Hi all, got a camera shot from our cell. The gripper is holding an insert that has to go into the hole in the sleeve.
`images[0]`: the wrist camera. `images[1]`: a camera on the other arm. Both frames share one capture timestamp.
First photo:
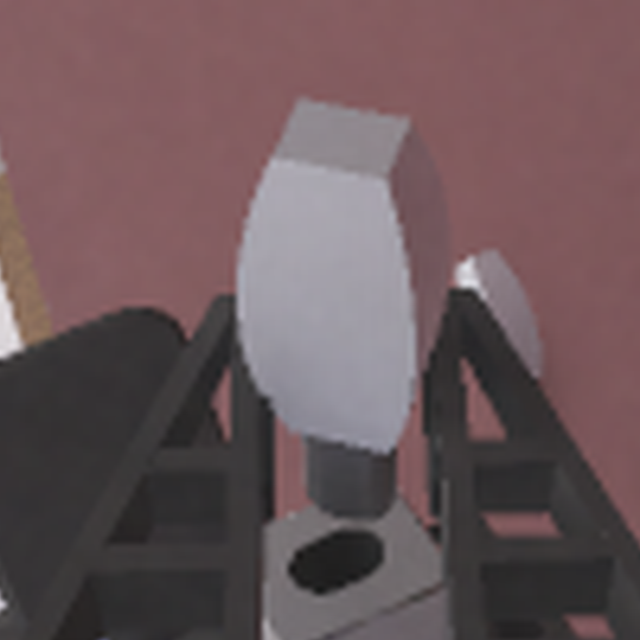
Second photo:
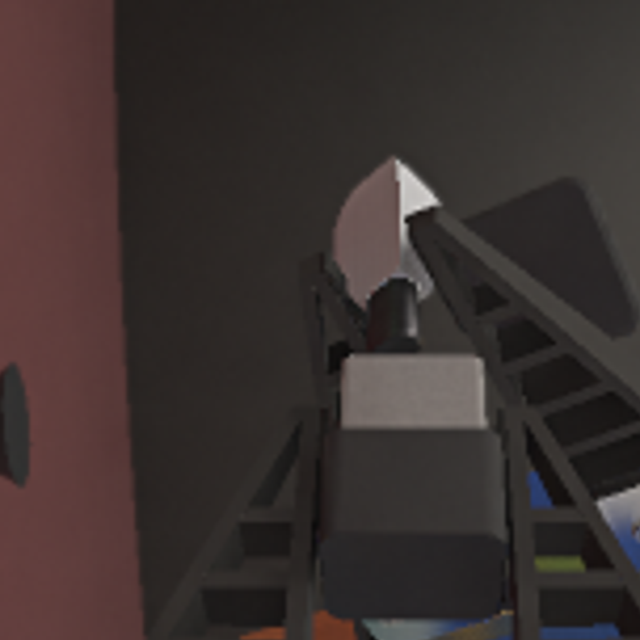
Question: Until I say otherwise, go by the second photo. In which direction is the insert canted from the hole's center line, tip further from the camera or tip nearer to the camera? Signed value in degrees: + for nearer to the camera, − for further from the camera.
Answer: 8
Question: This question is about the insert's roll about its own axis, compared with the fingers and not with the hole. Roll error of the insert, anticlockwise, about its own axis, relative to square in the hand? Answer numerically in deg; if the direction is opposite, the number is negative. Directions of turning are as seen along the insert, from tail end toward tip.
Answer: -18
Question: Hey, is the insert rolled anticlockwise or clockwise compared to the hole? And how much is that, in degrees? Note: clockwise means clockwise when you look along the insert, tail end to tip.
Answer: 43° clockwise
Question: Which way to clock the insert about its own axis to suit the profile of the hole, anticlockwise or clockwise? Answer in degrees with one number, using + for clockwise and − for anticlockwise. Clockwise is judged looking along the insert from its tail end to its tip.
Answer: -43
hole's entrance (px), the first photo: (336, 560)
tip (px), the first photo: (351, 496)
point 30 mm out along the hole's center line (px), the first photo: (282, 263)
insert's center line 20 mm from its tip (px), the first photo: (346, 318)
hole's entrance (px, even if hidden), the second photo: (412, 393)
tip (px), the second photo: (395, 352)
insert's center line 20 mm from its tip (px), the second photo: (390, 251)
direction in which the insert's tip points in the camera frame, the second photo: [0.04, 0.68, -0.73]
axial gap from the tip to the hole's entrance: 6 mm
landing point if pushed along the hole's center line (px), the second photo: (394, 393)
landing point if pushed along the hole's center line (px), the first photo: (360, 549)
